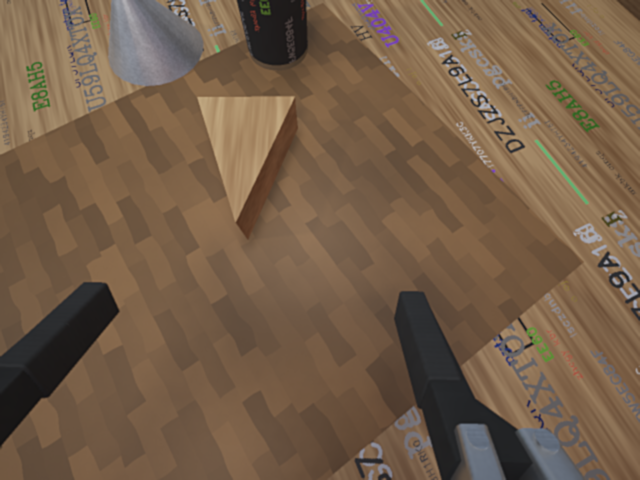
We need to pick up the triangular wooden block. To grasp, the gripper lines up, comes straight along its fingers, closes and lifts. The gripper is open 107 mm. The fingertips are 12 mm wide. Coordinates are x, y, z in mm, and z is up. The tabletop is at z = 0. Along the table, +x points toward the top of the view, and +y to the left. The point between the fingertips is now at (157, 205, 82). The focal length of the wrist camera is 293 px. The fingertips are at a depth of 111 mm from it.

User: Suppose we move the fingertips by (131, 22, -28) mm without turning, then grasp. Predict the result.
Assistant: The fingers miss it, and close on air.

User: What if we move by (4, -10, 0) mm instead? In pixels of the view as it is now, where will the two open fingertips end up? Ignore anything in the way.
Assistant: (144, 286) and (422, 294)

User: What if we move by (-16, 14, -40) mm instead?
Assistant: (132, 340) and (349, 347)

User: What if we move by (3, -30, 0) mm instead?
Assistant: (194, 290) and (473, 298)

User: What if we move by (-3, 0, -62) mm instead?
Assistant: (183, 317) and (369, 322)

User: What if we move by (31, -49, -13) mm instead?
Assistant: (256, 233) and (491, 239)

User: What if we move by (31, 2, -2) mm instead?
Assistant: (128, 222) and (383, 229)

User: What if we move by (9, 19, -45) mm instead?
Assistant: (137, 292) and (337, 298)

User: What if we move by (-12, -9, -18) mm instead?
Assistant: (157, 331) and (409, 338)
